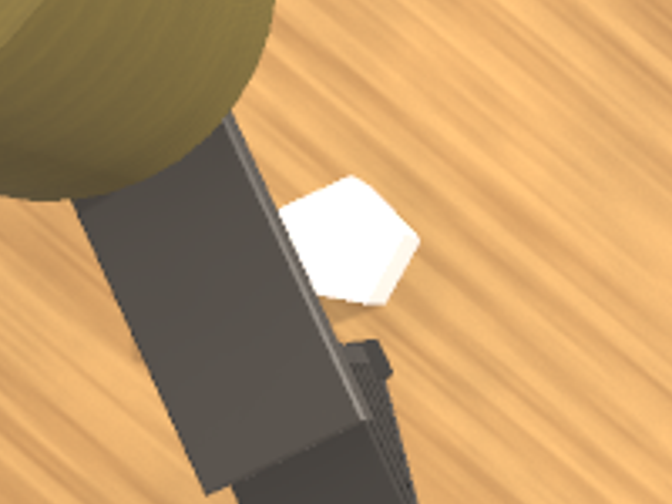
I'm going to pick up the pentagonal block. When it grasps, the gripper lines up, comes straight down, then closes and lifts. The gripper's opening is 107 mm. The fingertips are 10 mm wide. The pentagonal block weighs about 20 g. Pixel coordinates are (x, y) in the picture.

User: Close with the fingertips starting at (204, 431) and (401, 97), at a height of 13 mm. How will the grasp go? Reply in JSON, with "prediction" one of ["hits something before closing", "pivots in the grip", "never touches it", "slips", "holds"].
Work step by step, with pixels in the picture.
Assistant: Way in: clear.
The fingers overlap it by 16 mm from their tips.
Width at the pads: 33 mm
Once gripped, the pads press on it about 20° from head-on.
Weight: about 20 g
Center of mass: (348, 245), 8 mm horizontally from the middle of where it's gripped
The pads can hold that.
Answer: {"prediction": "holds"}
